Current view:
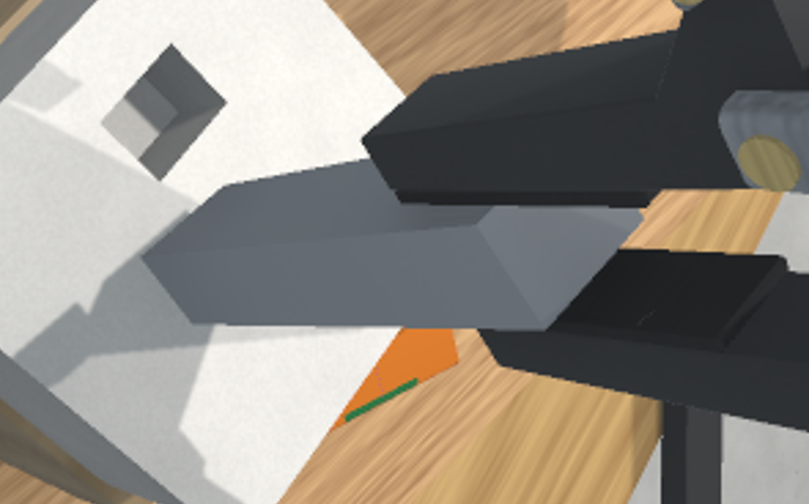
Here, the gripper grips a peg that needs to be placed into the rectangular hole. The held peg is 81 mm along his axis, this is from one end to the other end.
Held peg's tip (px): (208, 254)
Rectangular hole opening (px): (165, 112)
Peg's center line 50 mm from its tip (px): (391, 237)
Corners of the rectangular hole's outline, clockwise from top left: (170, 42), (227, 102), (159, 182), (99, 122)
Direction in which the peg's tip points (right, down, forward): [-0.56, 0.04, 0.83]
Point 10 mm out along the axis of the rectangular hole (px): (194, 106)
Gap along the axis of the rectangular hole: 11 mm
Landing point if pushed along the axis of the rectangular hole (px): (176, 253)
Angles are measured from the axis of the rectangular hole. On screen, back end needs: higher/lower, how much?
Lower, 3°
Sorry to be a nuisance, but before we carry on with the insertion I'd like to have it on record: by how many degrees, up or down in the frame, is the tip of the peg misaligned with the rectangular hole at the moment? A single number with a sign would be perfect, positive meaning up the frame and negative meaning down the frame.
-3°
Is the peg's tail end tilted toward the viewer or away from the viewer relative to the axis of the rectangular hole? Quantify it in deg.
Toward, 1°
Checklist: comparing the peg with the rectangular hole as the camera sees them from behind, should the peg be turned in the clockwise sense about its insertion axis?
No
